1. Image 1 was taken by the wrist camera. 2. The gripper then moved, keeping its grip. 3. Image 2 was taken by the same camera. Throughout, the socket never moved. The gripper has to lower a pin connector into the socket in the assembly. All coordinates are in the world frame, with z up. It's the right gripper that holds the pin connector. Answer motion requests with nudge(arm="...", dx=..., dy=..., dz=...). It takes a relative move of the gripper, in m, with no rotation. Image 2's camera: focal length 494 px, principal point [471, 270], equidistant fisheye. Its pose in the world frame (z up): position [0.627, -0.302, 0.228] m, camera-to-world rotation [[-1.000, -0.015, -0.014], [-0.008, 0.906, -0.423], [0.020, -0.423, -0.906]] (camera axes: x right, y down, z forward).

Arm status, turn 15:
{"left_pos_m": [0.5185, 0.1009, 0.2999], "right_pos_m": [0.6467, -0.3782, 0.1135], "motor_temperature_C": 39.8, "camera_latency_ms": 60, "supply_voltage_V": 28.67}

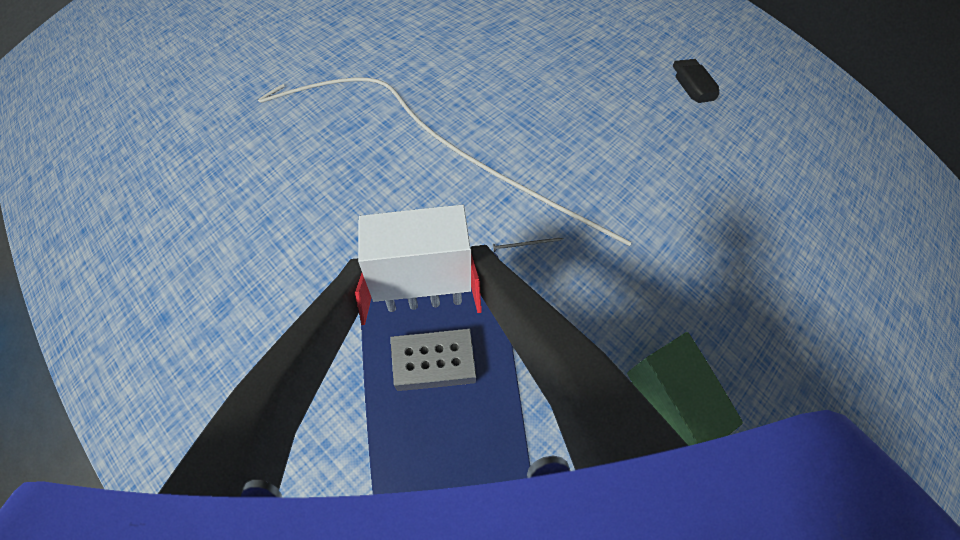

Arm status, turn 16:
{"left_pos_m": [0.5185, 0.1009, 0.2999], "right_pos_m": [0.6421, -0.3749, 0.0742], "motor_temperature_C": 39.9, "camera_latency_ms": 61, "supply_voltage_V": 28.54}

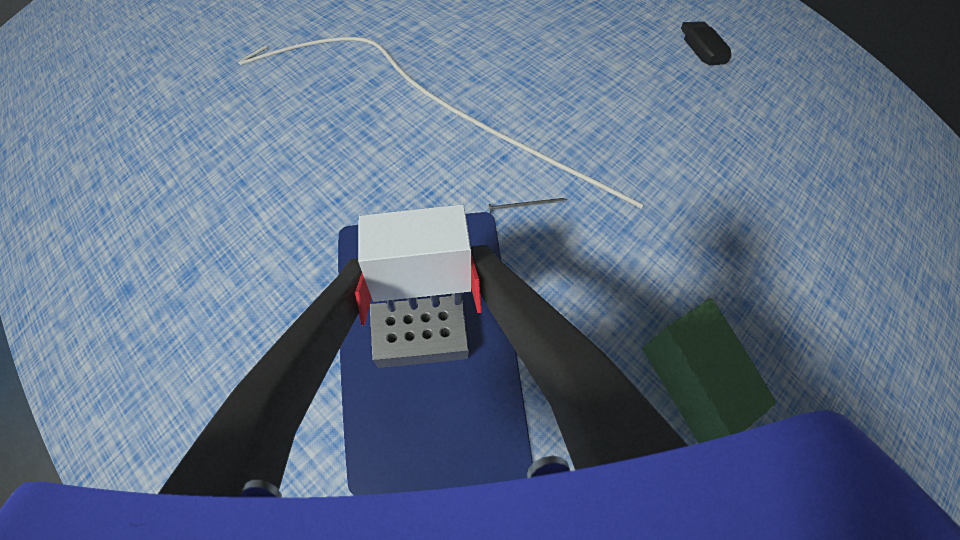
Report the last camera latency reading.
61 ms
